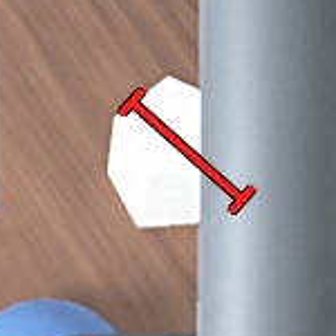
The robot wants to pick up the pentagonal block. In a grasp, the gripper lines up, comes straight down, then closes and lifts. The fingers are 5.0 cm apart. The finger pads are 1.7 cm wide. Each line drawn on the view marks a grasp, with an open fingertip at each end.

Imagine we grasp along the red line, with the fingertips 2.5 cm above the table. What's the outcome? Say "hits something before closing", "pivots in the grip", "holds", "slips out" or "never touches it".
holds
